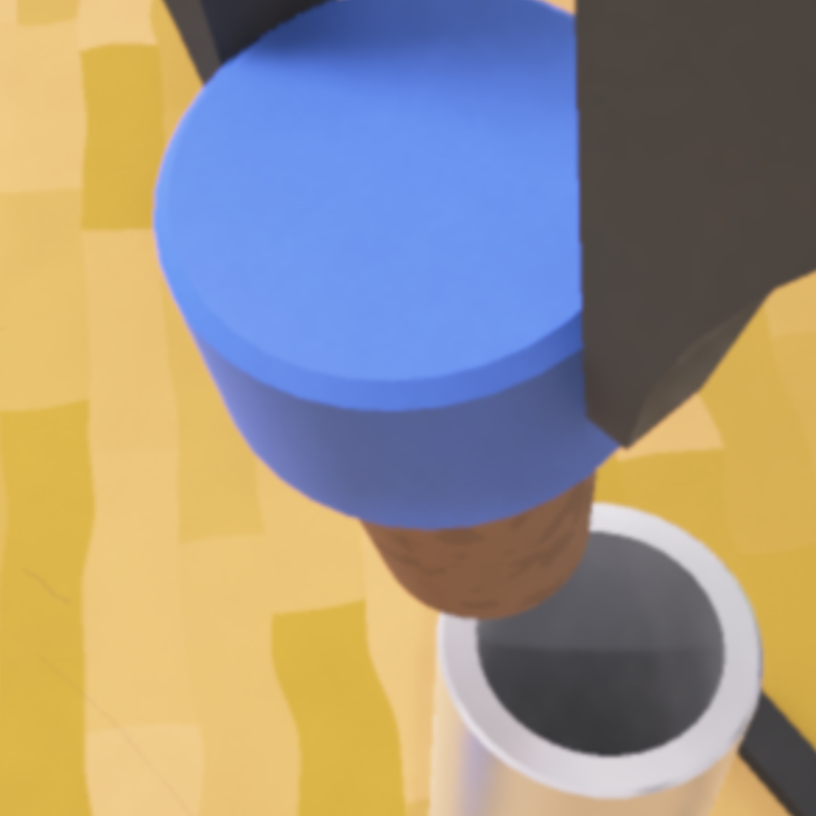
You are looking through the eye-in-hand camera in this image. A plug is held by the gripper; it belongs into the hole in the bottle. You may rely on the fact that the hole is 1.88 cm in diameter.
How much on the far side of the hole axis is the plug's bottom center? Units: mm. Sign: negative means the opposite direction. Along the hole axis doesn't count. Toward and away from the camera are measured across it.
1.7

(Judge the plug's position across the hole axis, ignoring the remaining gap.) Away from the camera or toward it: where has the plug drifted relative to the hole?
Away from it

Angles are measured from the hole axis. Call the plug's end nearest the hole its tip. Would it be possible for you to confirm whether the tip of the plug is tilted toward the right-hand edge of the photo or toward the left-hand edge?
It is tilted toward the right-hand edge.

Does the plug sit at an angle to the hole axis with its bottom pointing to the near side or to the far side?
far side

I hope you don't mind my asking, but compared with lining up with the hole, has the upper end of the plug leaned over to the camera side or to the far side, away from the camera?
Camera side
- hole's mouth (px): x=599, y=638
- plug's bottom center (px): x=482, y=518
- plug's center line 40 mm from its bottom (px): x=410, y=187
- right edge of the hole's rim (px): x=724, y=660
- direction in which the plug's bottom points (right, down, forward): [0.16, 0.50, 0.85]
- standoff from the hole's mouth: 12.0 mm
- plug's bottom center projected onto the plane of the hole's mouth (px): x=475, y=597
